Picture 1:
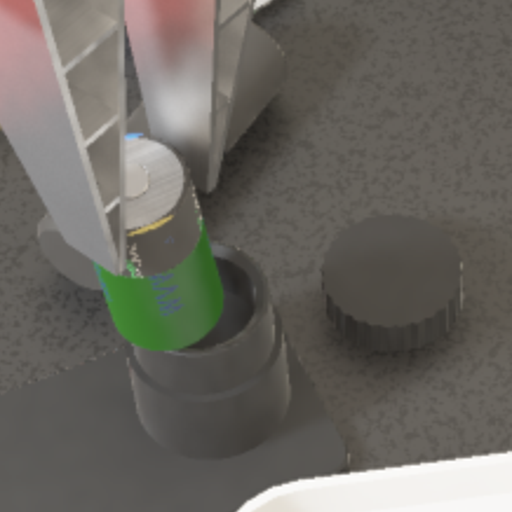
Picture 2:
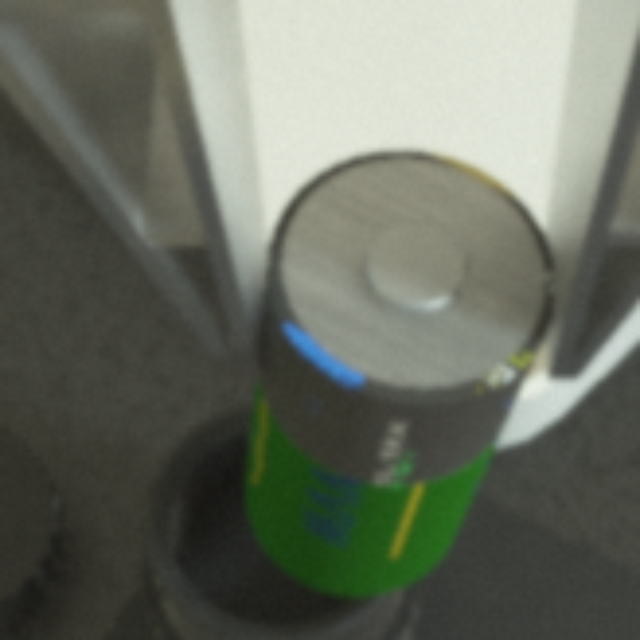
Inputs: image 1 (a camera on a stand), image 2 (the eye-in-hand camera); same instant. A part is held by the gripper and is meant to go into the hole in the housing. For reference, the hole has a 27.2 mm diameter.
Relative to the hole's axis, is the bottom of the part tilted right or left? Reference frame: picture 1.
right

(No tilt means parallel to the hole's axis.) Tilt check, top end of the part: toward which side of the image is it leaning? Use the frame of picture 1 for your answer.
Left

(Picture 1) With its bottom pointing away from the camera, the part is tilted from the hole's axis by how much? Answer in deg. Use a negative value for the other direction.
+3.7

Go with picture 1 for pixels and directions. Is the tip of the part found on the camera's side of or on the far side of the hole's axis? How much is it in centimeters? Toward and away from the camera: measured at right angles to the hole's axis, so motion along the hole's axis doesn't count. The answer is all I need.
0.62 cm to the camera's side

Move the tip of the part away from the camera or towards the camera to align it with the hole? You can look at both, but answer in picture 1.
away

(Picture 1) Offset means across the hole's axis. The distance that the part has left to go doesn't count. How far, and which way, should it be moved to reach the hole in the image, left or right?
7.1 mm right

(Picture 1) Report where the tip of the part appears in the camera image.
(167, 303)

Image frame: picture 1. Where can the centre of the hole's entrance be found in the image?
(197, 296)

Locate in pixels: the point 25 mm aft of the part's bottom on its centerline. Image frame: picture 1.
(149, 245)

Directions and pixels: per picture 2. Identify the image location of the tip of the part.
(353, 495)

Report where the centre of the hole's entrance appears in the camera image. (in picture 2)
(277, 517)

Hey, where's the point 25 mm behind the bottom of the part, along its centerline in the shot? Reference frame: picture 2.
(379, 400)

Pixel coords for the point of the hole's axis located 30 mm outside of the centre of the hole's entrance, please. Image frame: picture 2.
(266, 407)

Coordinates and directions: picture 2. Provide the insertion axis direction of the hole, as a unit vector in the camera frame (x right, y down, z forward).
[-0.01, 0.37, 0.93]

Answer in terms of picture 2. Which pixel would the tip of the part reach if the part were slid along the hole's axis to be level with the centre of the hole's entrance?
(353, 519)

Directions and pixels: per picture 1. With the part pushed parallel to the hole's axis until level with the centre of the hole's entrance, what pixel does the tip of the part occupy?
(170, 322)
